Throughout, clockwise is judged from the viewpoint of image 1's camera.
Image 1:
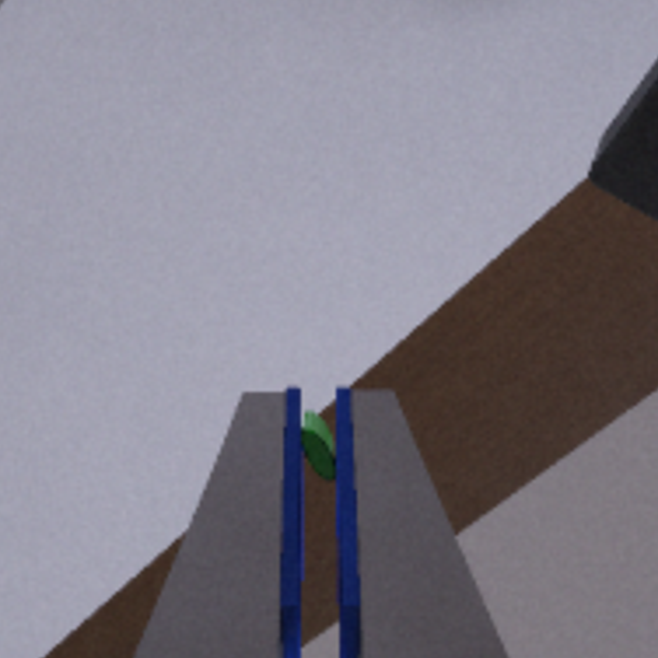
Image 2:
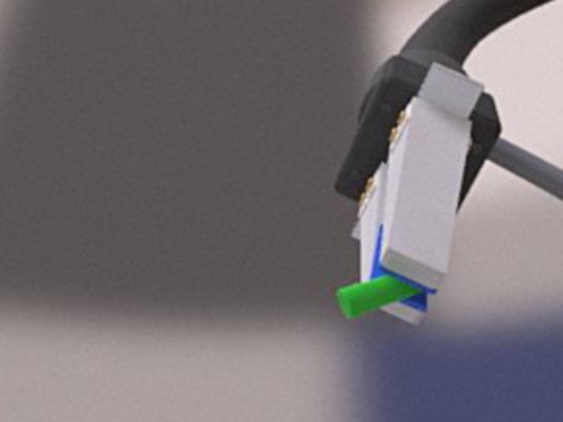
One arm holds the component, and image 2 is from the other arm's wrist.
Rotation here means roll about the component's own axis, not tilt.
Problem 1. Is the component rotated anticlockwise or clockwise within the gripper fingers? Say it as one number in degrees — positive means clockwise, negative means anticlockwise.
-29
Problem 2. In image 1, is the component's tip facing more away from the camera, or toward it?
Away
